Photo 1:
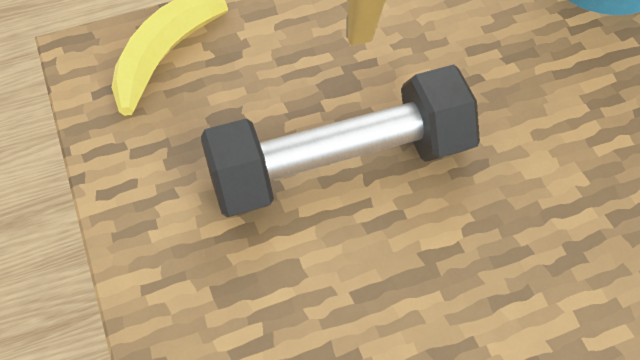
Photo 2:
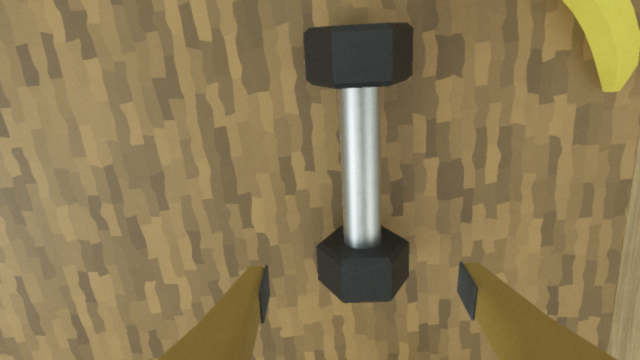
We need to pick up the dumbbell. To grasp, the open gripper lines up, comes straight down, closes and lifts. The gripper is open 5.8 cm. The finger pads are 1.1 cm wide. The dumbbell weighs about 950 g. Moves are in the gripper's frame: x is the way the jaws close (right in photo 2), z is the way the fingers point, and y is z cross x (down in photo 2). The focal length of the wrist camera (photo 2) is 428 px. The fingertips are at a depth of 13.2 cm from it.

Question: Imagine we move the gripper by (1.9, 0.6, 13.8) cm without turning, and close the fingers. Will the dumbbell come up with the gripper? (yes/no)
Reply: yes

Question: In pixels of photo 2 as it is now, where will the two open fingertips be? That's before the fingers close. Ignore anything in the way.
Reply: (328, 165) and (423, 163)

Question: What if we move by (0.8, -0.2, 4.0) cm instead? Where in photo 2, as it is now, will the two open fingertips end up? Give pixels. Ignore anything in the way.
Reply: (302, 219) and (450, 216)

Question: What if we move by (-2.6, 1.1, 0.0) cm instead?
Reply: (188, 310) and (370, 307)

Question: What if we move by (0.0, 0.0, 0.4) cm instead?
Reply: (270, 273) and (454, 270)
